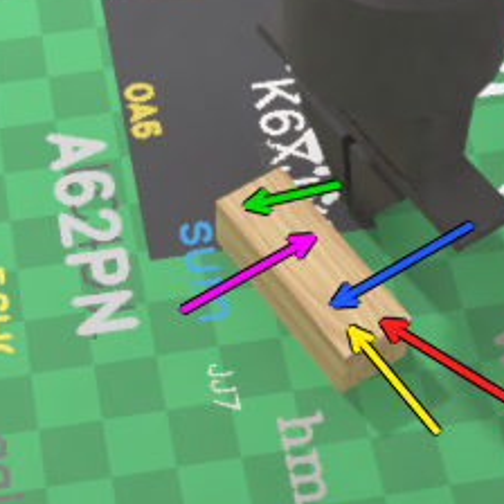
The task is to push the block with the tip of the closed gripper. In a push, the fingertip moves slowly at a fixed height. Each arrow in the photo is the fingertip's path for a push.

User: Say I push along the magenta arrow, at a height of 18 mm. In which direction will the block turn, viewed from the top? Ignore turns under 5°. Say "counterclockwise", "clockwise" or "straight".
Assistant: clockwise
